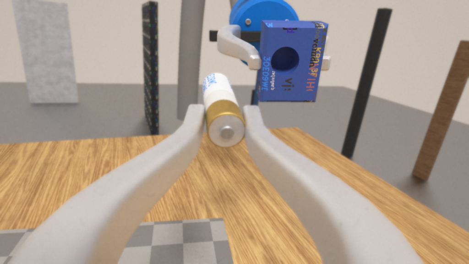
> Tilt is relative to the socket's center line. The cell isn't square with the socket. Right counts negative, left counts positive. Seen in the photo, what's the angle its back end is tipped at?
-6°
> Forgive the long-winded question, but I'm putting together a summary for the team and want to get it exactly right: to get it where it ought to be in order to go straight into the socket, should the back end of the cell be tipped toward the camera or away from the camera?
Toward
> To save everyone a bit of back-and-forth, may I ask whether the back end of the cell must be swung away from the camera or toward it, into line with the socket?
Toward
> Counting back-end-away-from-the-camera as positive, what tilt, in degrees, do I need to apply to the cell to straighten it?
-2 degrees
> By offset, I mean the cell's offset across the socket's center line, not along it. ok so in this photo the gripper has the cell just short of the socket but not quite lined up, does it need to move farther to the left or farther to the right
farther to the right
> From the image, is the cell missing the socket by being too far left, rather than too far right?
Yes
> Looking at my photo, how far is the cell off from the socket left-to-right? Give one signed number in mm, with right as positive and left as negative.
-39 mm
